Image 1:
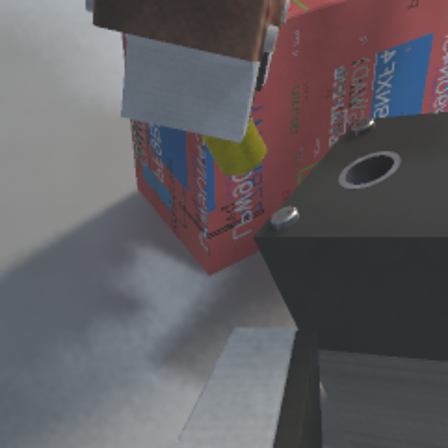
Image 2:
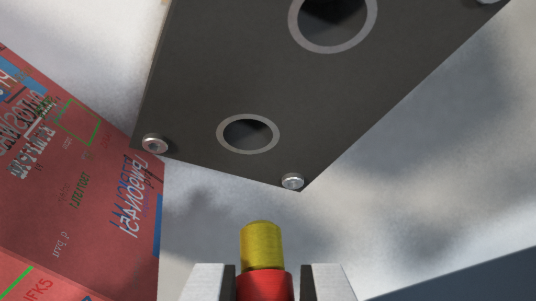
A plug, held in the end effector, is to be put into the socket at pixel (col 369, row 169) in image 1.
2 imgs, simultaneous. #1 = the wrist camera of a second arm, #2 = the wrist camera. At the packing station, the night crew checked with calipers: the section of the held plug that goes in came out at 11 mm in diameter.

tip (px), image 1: (247, 165)
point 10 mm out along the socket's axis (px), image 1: (354, 131)
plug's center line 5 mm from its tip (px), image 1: (237, 146)
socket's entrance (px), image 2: (248, 135)
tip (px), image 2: (259, 226)
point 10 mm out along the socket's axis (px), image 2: (246, 170)
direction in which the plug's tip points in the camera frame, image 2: [-0.07, -0.81, 0.58]
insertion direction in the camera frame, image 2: [0.00, -0.80, 0.60]
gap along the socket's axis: 11.2 mm
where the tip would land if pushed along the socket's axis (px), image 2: (260, 190)
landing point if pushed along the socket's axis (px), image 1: (266, 206)

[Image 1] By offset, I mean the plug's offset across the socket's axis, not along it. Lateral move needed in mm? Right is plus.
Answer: 24.4 mm

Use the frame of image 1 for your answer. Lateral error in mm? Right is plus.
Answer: -24.4 mm

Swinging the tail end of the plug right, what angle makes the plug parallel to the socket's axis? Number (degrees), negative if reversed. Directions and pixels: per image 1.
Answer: +3

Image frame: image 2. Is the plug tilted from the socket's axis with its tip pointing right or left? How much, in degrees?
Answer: left, 4°

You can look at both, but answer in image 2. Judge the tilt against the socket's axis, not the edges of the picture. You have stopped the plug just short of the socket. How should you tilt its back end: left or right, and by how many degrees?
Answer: Left, 4°
